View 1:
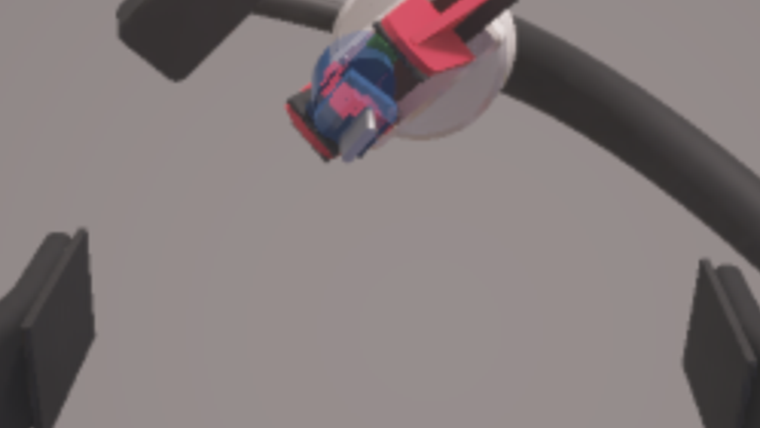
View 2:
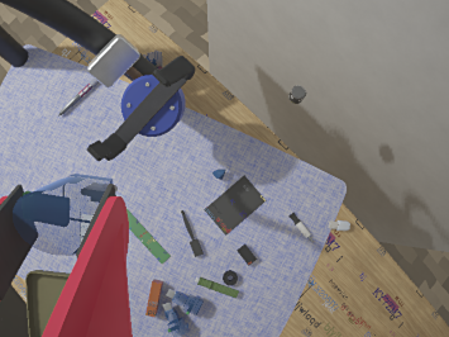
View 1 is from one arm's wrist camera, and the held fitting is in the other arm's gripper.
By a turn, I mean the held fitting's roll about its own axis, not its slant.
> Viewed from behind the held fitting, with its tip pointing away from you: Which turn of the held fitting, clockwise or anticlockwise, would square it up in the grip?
anticlockwise

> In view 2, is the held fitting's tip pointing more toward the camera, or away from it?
away

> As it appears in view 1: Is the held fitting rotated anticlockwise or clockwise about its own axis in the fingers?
anticlockwise
